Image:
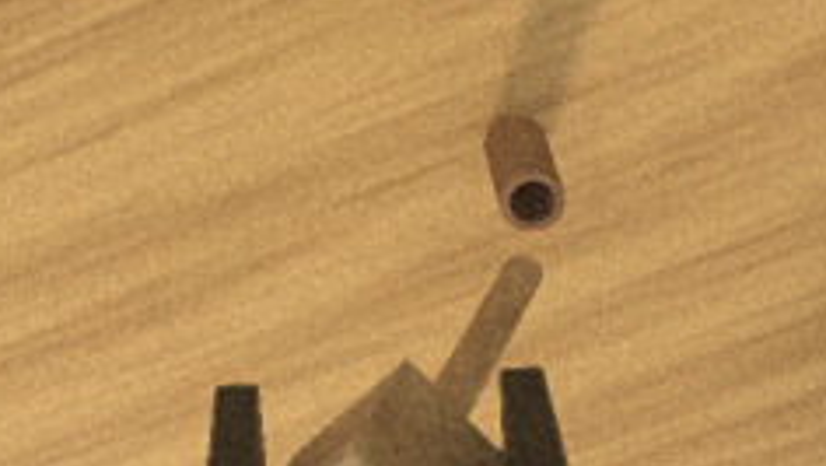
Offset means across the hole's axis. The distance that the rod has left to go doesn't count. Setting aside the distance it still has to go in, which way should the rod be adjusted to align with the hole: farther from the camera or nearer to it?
Nearer
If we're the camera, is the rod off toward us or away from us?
away from us
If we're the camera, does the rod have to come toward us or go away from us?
toward us
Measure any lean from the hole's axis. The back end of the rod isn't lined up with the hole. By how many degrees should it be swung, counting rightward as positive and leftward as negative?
+20°
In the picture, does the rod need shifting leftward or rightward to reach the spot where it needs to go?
It needs shifting rightward.
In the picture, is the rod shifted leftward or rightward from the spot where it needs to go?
It's shifted leftward.
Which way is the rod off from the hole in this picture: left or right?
left
